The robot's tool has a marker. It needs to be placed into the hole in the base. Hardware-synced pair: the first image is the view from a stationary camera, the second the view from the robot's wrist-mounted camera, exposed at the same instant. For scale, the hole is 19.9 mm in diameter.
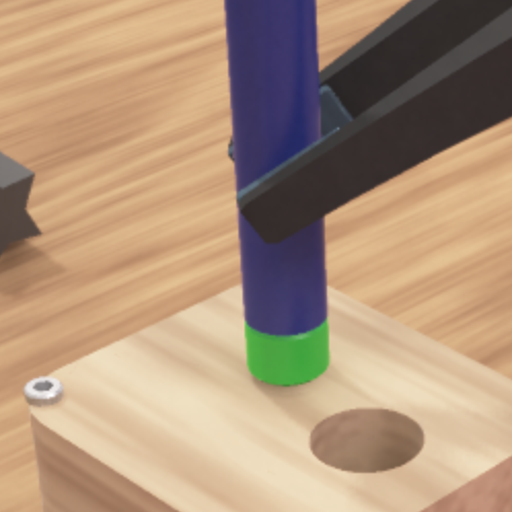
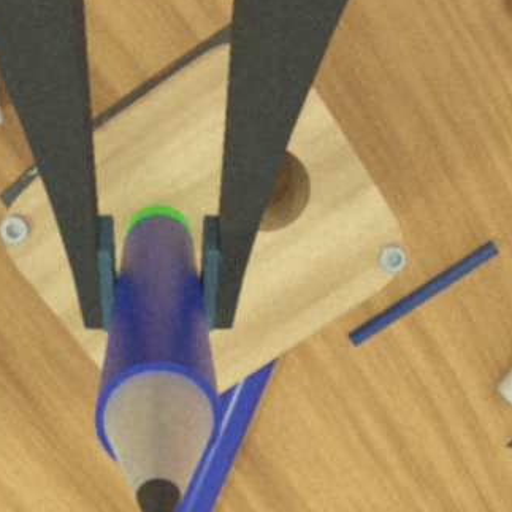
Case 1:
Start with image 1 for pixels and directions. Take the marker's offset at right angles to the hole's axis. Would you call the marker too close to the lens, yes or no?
No
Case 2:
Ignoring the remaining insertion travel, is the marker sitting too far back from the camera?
Yes.
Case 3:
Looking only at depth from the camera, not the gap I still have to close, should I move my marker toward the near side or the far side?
Toward the near side.
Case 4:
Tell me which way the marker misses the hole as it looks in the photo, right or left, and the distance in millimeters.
Left, 13.2 millimeters
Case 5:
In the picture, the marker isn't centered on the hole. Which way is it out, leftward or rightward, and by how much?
Leftward, 13.2 mm
